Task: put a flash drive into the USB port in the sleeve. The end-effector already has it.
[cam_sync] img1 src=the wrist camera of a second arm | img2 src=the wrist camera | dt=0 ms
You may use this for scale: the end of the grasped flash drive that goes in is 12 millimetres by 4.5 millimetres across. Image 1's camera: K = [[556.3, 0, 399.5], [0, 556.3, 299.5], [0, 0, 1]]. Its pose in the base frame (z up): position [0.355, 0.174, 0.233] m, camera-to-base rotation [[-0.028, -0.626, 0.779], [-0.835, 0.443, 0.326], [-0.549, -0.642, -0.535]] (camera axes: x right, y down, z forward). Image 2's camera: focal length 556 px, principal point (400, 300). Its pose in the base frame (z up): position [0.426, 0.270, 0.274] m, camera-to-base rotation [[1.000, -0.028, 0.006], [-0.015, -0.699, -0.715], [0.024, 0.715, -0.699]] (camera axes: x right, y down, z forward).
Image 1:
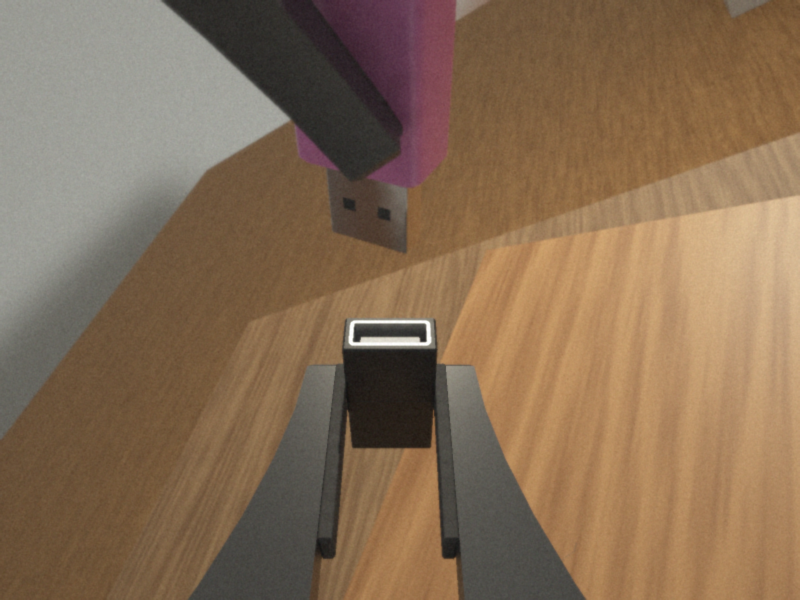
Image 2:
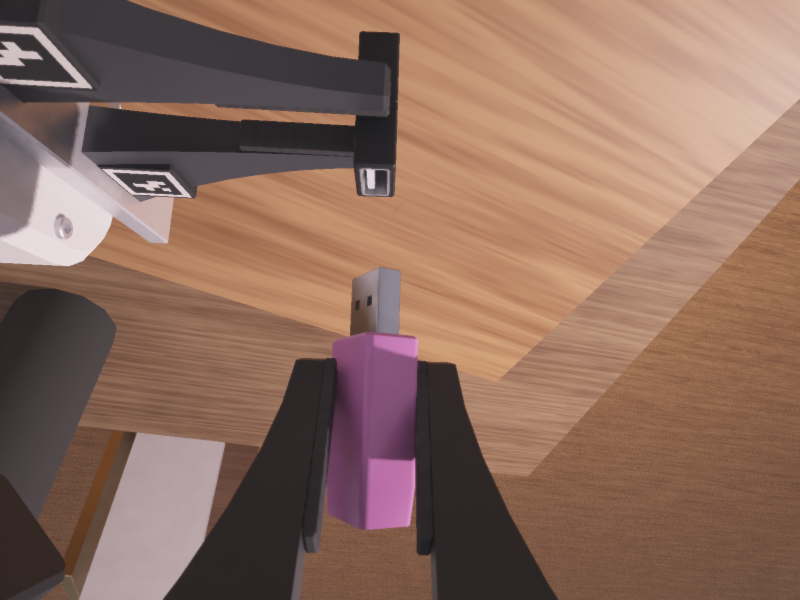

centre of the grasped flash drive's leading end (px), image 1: (375, 235)
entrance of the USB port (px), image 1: (390, 332)
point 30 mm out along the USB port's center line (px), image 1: (387, 167)
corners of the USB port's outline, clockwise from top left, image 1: (353, 322), (426, 322), (427, 343), (351, 343)
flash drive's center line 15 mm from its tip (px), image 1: (372, 136)
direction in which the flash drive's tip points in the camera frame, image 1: [0.00, 0.74, 0.67]
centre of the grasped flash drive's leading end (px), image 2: (375, 274)
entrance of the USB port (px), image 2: (375, 182)
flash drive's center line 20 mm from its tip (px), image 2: (371, 382)
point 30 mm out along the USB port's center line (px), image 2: (369, 334)
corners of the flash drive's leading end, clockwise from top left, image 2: (351, 278), (378, 265), (401, 269), (372, 281)
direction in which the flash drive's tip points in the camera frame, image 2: [0.03, -0.98, 0.19]
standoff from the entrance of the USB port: 18.9 mm
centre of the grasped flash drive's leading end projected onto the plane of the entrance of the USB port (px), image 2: (379, 179)
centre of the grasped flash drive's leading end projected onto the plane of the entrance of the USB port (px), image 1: (379, 329)
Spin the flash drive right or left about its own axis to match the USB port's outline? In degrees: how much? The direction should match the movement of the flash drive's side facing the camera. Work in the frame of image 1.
26.6 deg right
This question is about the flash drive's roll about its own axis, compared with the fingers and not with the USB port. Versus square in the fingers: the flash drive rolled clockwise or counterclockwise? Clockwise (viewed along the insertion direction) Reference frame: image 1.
clockwise
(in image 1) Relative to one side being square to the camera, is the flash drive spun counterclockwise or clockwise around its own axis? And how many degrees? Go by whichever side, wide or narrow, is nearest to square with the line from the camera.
29.6 deg clockwise
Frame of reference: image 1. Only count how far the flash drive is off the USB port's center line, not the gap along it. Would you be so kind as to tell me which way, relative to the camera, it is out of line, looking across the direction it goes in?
Away from the camera
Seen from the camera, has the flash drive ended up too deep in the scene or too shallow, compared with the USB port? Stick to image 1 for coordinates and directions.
Too deep
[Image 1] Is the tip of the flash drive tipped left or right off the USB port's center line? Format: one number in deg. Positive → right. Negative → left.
0.0
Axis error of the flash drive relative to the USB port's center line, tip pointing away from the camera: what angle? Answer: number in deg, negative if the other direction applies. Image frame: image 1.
0.0
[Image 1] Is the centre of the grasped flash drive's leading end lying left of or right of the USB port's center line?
left
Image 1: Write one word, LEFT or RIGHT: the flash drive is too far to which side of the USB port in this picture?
LEFT
